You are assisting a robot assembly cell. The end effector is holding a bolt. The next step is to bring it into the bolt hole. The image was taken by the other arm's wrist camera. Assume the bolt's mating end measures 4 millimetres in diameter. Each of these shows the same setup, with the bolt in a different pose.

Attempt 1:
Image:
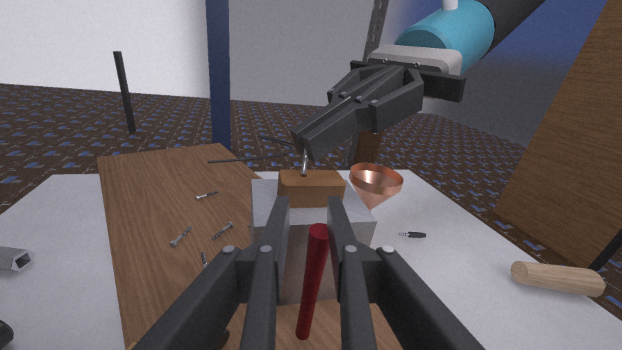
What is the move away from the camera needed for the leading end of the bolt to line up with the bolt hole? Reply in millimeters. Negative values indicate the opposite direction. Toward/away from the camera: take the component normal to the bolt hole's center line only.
0
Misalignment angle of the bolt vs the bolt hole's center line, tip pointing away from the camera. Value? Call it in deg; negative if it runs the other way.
0
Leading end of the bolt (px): (303, 173)
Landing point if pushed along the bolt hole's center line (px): (303, 175)

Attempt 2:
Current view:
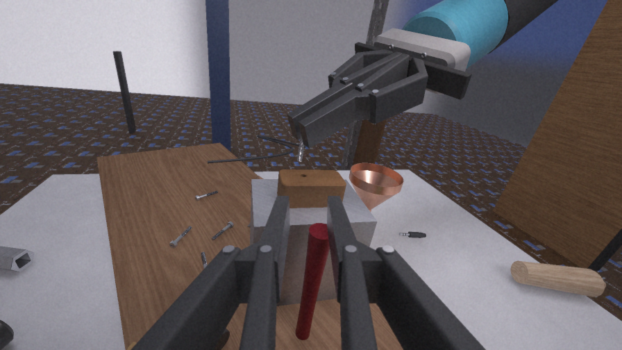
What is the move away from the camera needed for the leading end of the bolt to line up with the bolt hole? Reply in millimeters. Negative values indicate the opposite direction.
0
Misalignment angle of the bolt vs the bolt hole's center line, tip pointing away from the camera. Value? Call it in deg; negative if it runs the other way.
-1
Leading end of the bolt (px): (299, 160)
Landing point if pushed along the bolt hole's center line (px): (297, 174)

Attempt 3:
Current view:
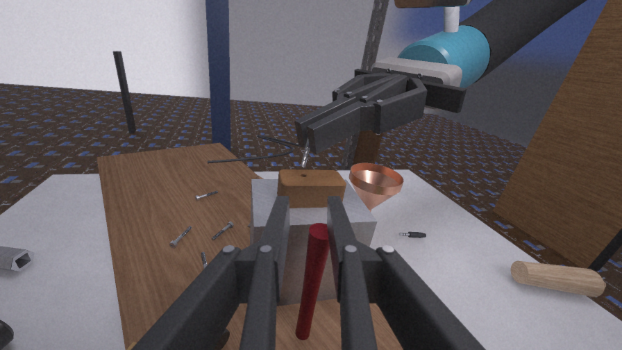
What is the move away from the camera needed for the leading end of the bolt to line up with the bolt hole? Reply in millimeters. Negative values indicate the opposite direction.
0
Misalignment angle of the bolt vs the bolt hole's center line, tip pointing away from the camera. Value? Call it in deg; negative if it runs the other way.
-5
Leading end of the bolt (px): (303, 166)
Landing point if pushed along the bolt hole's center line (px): (301, 175)

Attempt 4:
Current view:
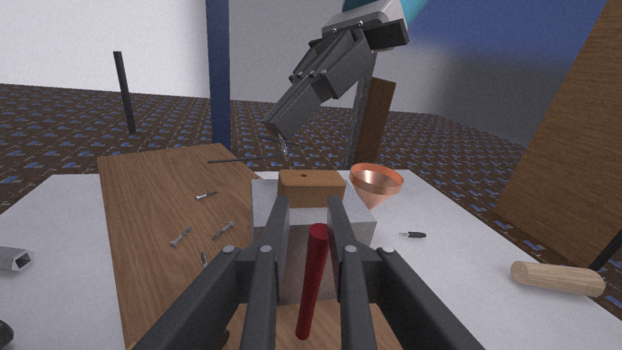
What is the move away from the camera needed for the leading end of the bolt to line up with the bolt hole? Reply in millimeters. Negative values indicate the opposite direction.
-30
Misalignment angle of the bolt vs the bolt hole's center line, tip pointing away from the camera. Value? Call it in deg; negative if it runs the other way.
1
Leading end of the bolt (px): (285, 154)
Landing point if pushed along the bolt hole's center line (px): (285, 159)

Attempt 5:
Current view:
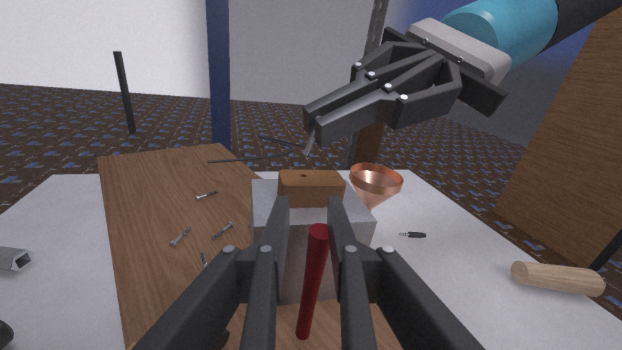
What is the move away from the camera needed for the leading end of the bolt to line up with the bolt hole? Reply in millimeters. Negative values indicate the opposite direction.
9
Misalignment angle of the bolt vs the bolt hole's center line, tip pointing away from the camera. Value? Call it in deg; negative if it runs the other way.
13
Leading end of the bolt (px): (305, 154)
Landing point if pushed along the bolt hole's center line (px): (302, 180)

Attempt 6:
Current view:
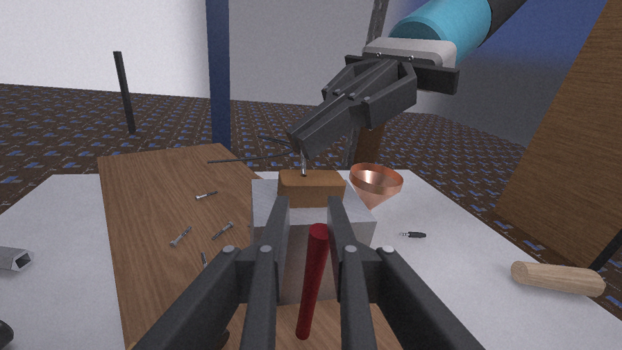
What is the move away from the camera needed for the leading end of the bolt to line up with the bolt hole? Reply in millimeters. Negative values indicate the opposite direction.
-1
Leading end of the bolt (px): (303, 173)
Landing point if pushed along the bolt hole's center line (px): (303, 174)

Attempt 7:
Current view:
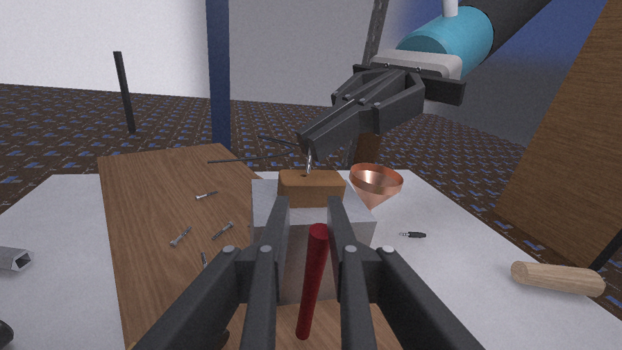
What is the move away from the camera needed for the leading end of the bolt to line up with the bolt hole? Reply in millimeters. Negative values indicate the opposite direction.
-6
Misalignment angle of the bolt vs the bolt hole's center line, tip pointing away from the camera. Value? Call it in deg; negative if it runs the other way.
3
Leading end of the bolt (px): (307, 172)
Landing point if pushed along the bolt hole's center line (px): (307, 172)

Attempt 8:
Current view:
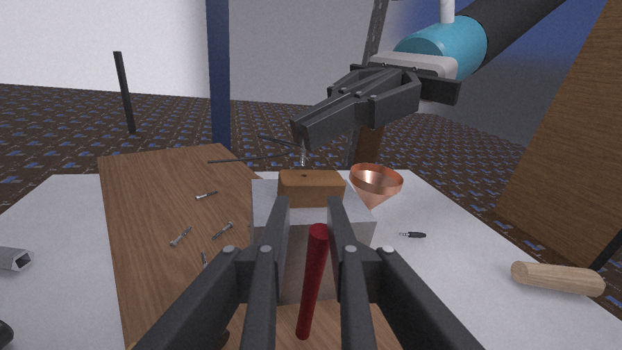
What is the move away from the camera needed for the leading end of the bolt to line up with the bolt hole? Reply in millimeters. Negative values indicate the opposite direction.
2
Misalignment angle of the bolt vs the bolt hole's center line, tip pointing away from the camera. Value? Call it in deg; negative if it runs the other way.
-10
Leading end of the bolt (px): (302, 165)
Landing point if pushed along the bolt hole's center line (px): (300, 175)
